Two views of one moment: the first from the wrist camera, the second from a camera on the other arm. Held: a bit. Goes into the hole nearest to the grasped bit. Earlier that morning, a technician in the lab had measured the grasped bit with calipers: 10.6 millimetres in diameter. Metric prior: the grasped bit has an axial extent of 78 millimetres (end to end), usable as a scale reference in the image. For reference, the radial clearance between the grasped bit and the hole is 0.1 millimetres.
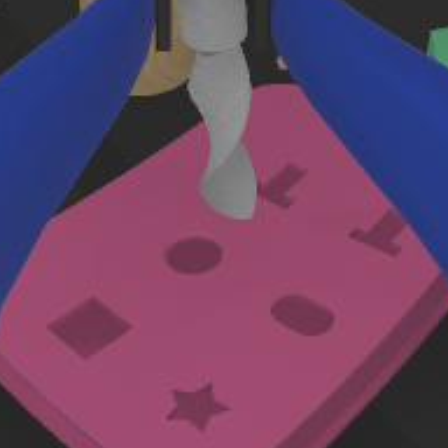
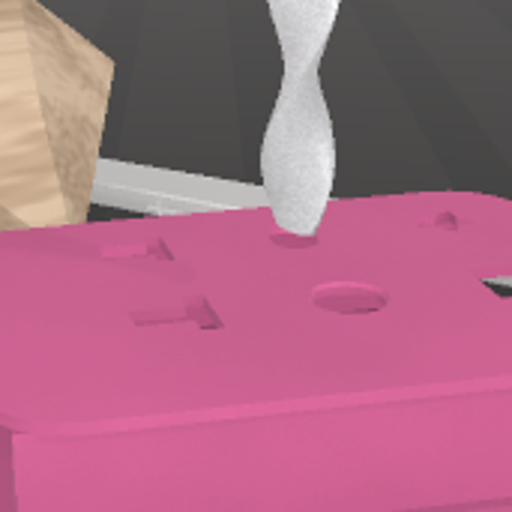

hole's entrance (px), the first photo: [194, 252]
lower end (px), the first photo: [229, 206]
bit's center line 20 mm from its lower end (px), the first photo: [223, 136]
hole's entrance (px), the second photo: [348, 297]
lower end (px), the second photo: [295, 225]
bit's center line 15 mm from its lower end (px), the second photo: [298, 124]
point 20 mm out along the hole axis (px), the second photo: [354, 167]
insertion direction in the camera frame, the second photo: [0.05, 0.93, 0.36]
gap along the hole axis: 10.8 mm
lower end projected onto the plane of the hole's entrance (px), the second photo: [293, 292]
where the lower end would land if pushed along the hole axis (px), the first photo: [233, 240]
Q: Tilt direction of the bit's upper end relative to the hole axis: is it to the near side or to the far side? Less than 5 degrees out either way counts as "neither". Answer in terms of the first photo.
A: neither
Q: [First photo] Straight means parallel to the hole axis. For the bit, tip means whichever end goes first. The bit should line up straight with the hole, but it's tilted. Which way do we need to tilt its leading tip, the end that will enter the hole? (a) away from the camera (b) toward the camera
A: b
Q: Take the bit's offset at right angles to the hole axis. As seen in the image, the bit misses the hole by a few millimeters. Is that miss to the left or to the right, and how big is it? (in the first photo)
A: To the right, 7.8 mm
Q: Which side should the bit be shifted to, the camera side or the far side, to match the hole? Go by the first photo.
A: The camera side, 2.1 mm.
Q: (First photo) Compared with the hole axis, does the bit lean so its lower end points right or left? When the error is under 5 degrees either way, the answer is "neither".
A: neither
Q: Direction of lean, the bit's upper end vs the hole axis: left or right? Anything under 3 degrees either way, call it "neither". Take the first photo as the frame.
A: neither
